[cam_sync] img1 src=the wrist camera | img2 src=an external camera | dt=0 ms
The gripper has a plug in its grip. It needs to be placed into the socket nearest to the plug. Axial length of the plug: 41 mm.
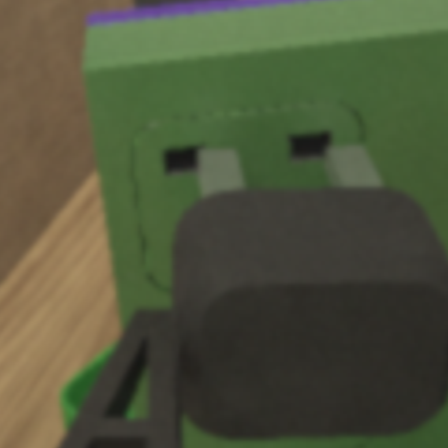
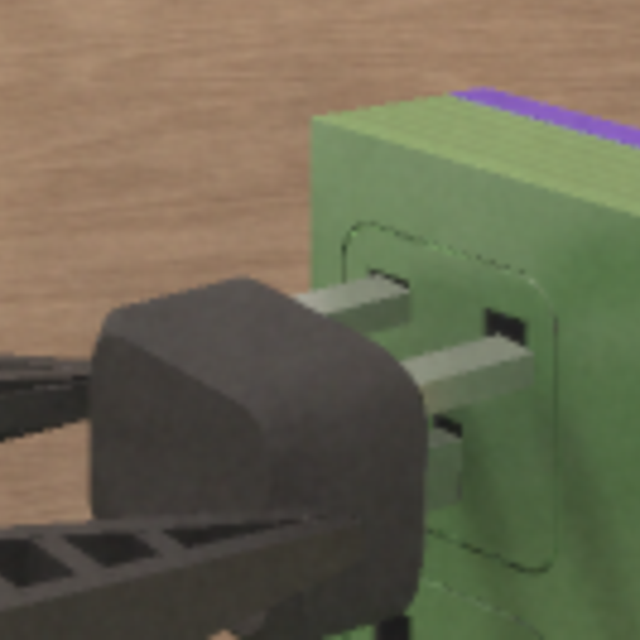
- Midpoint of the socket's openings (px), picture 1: (252, 201)
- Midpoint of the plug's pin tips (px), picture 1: (277, 203)
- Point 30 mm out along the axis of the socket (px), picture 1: (275, 302)
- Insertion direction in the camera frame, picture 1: [-0.02, -0.35, 0.94]
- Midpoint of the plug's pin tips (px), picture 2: (454, 404)
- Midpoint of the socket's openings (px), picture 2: (446, 394)
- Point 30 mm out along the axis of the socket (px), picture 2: (242, 438)
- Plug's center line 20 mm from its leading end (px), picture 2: (320, 441)
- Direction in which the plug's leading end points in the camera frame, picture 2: [0.84, -0.10, 0.53]
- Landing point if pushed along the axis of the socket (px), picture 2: (469, 401)
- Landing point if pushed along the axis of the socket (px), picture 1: (275, 197)

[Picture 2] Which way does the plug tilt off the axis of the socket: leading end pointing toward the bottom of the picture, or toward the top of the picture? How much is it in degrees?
3° up

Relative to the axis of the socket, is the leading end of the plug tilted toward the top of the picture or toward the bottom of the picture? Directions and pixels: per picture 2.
Up

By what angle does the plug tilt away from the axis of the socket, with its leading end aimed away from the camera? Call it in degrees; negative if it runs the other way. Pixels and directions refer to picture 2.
0

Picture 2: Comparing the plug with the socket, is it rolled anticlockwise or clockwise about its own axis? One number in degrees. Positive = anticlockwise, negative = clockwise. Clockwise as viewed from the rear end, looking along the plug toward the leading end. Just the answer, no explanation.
-6

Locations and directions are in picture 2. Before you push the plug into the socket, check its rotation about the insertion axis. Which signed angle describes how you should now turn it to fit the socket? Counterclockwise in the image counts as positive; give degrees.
+6°

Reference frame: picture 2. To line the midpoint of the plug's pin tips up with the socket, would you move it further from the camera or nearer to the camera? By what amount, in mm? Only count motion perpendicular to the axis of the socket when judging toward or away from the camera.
4.0 mm further
